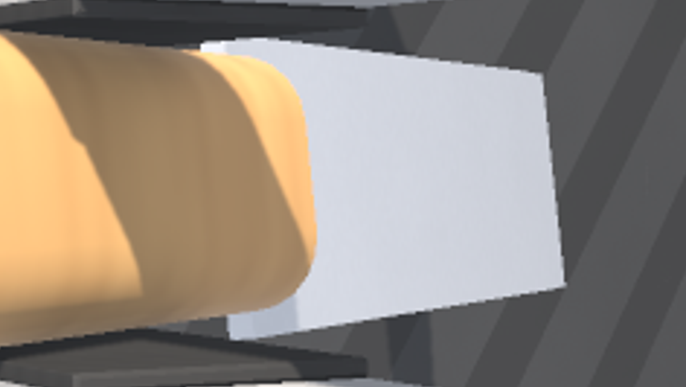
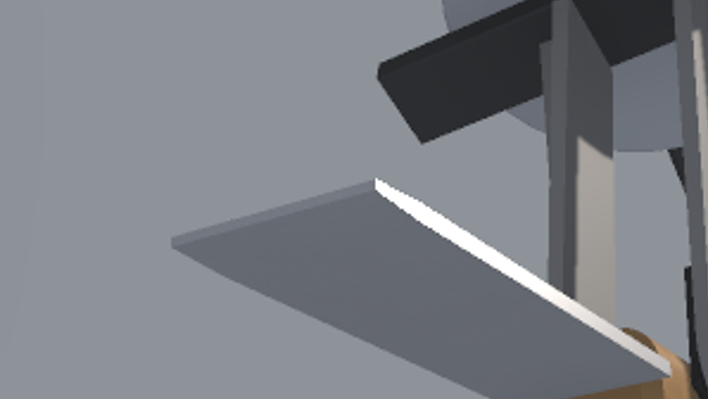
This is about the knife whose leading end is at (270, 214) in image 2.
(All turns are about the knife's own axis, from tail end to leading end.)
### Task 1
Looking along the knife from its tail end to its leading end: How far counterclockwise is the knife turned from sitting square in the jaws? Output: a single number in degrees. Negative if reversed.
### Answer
+6
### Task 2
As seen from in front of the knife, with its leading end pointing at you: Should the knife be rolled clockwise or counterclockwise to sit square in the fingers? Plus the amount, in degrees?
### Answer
Counterclockwise, 6 degrees
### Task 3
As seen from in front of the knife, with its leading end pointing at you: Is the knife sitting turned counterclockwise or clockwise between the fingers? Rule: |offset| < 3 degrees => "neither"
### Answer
Clockwise
